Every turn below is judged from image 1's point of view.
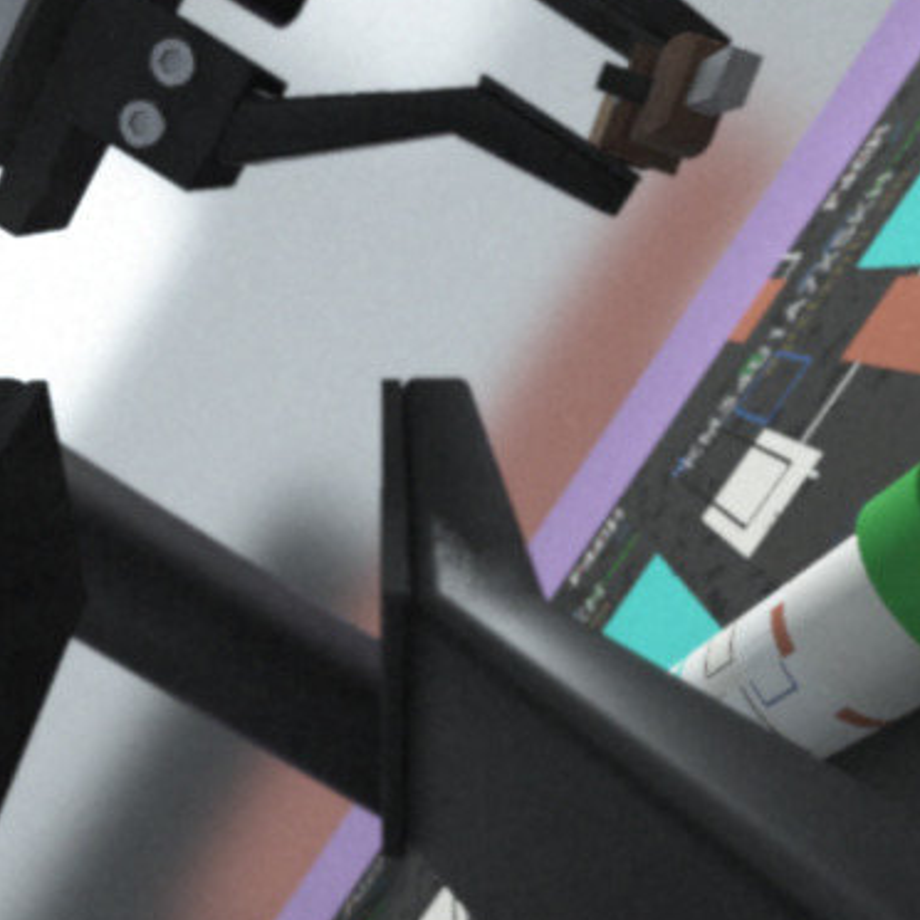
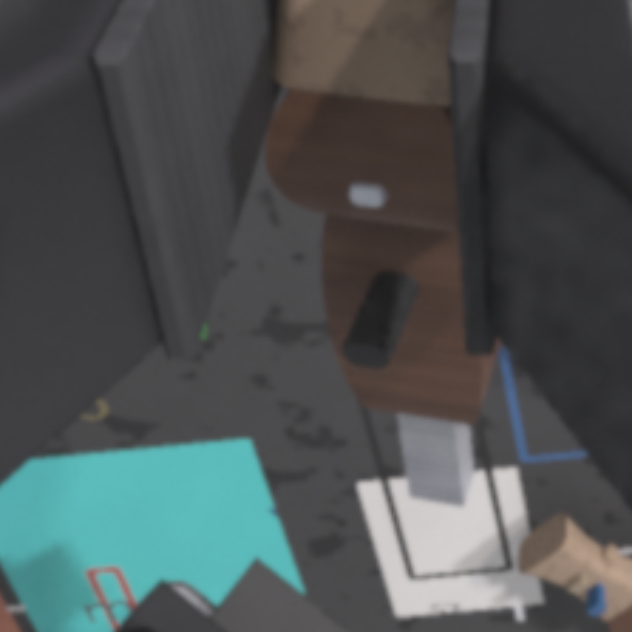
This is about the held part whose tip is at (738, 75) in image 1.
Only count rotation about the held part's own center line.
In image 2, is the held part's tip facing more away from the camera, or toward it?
away
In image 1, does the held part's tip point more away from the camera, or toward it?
toward
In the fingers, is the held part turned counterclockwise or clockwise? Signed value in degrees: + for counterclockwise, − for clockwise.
+13
